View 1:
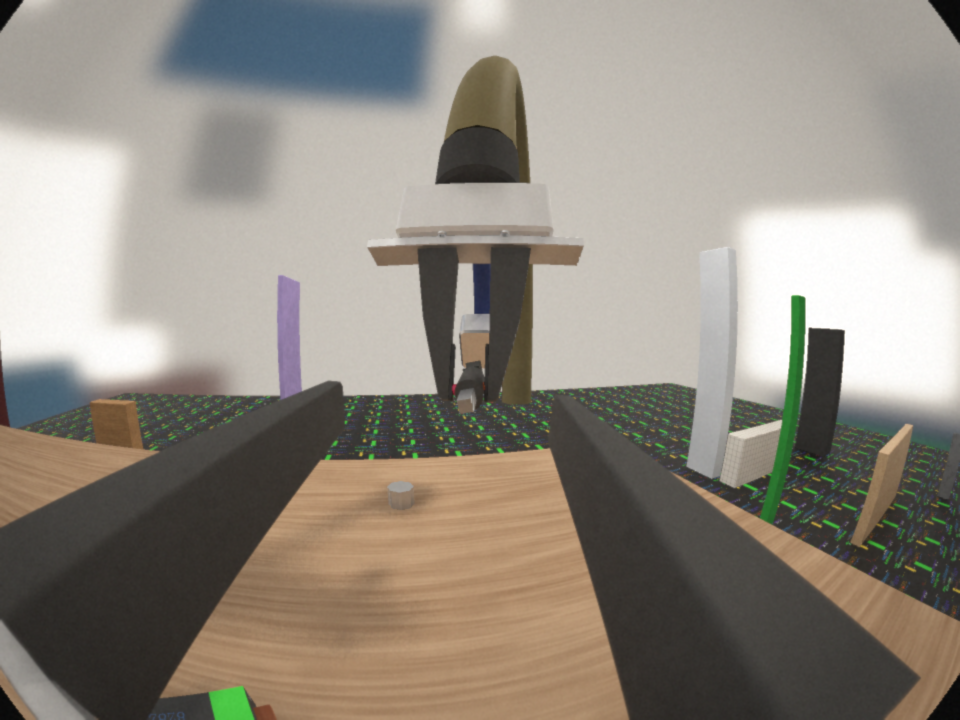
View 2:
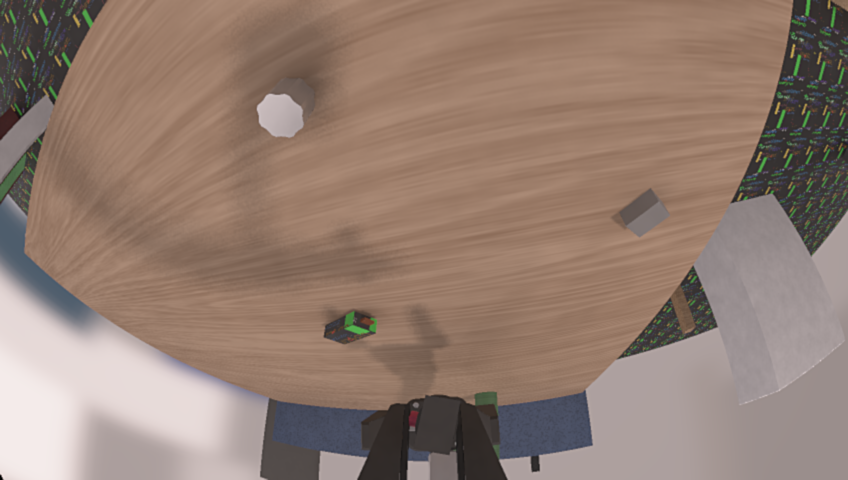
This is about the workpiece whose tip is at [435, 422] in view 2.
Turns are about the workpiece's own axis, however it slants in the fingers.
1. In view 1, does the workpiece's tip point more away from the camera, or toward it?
Toward

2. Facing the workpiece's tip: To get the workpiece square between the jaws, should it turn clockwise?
Yes
